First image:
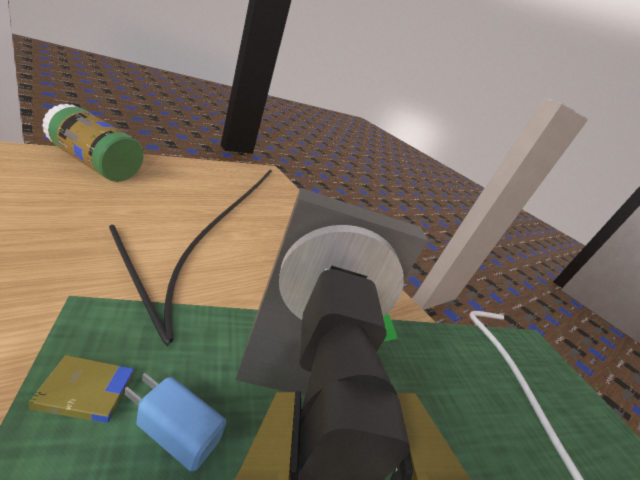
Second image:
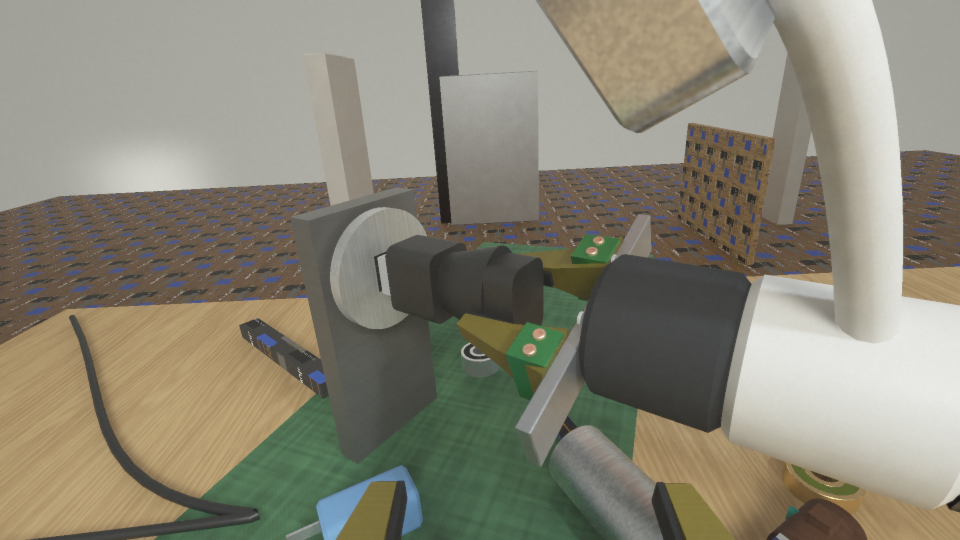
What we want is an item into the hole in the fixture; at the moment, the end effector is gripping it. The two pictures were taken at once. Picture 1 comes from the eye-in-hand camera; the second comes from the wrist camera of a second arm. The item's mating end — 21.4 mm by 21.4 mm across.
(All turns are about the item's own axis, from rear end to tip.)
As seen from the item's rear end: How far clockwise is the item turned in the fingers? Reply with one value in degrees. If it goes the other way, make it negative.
20
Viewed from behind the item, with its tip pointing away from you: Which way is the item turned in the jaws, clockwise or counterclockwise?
clockwise
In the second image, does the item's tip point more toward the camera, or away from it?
away
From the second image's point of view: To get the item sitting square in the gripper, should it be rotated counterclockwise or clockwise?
counterclockwise
